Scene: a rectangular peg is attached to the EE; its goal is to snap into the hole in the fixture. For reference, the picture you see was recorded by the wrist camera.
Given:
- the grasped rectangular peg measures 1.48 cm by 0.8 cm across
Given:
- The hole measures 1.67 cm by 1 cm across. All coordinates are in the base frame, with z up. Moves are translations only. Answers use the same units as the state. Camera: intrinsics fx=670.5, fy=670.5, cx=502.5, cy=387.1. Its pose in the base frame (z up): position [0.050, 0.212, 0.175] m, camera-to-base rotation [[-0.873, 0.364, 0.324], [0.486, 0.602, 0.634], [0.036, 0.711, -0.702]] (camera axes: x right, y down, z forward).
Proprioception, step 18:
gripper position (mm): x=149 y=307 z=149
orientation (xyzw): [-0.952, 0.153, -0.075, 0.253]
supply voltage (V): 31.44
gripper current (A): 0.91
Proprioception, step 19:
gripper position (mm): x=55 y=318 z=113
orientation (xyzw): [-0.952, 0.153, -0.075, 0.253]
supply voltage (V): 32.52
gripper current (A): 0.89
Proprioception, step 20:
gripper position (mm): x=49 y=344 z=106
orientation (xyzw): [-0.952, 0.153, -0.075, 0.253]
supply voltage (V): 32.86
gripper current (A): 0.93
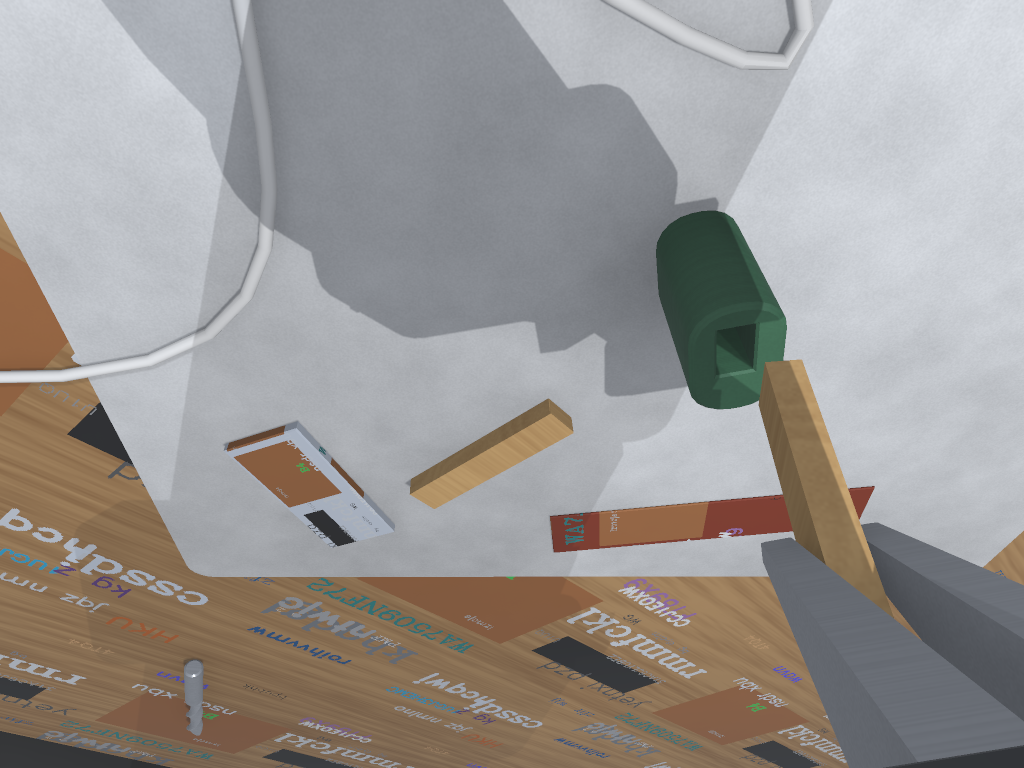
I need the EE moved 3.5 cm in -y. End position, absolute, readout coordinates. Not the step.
x=49 y=309 z=106

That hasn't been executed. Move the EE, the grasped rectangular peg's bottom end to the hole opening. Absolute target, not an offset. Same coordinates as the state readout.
x=55 y=350 z=86
